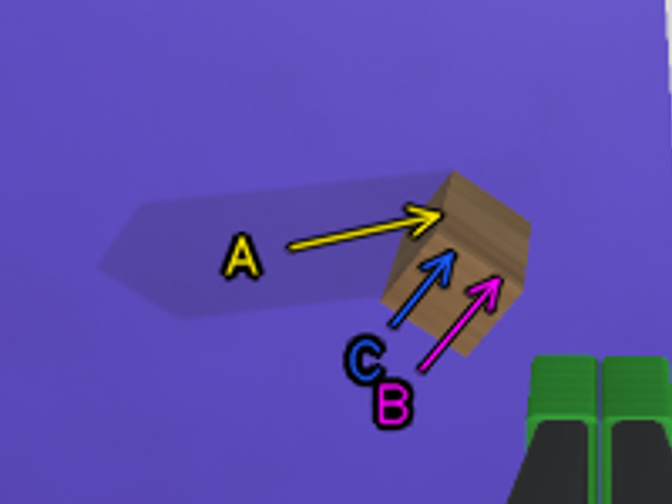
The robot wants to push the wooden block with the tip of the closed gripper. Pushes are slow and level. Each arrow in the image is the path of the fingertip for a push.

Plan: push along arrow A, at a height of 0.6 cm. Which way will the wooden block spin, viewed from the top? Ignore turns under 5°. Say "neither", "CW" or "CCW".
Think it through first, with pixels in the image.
The push goes from (291, 247) to (437, 215).
In the image, it goes mostly right.
The center of mass is at (459, 260). Projected to the push's height, it's at (464, 240).
The push's line passes above the center of mass.
Pushing right, above the center of mass, turns it clockwise.
Answer: CW
